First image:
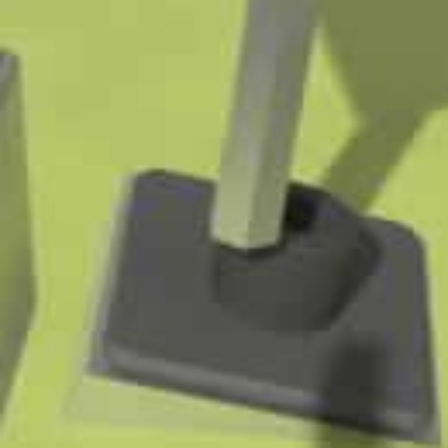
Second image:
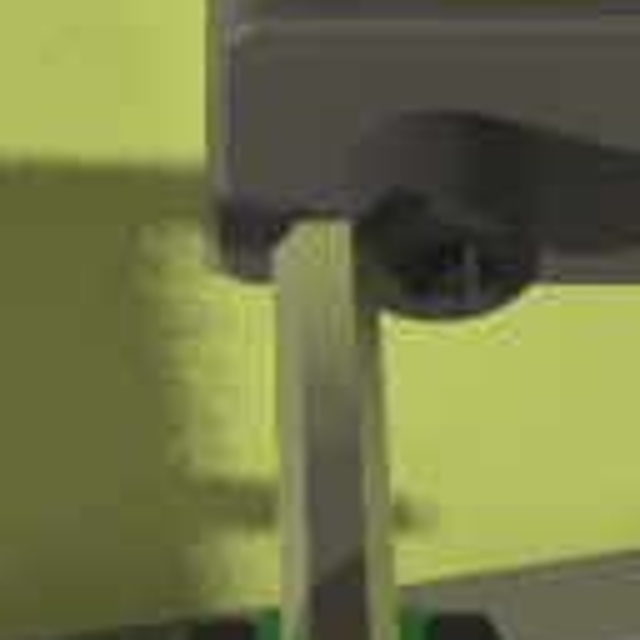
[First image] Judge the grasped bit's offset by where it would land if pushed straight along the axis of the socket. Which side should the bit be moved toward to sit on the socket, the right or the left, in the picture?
right

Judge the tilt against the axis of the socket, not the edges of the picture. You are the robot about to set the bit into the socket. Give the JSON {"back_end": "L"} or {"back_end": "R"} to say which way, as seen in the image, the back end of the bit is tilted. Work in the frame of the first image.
{"back_end": "L"}

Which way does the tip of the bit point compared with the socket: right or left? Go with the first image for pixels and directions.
Right

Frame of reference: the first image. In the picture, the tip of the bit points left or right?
right

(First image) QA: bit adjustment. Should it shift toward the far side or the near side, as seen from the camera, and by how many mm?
Far side, 9.7 mm
